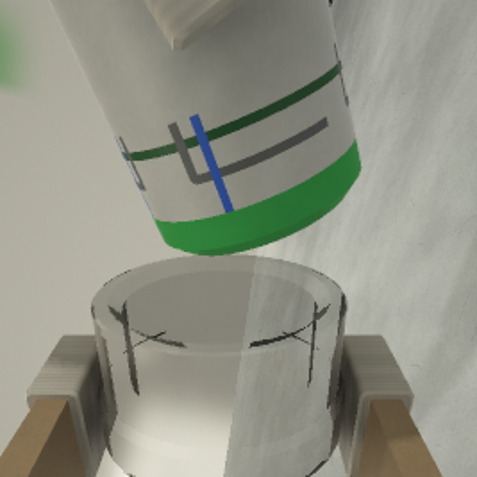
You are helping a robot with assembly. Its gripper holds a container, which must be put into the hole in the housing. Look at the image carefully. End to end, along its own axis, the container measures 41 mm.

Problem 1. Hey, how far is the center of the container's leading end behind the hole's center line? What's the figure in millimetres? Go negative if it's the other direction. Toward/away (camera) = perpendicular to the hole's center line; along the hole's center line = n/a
-4
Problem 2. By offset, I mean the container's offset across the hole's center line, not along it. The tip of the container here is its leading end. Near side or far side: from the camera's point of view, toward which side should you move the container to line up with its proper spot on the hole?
Far side
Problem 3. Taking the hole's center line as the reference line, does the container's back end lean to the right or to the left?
Left
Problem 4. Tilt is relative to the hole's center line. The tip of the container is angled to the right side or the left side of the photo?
It is angled to the right side.
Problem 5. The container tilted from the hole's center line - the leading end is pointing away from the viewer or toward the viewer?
Away
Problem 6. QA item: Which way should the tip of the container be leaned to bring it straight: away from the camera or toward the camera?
The tip should be leaned 7° toward the camera.
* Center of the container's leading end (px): (261, 209)
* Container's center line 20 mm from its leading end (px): (211, 60)
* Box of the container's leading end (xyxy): [181, 169, 349, 255]
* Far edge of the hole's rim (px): (222, 260)
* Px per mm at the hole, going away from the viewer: 2.2
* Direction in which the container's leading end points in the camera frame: [0.34, 0.75, 0.56]
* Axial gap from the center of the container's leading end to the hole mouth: 15 mm
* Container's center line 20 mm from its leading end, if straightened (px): (264, 48)
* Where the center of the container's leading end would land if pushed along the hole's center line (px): (259, 301)
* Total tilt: 21°
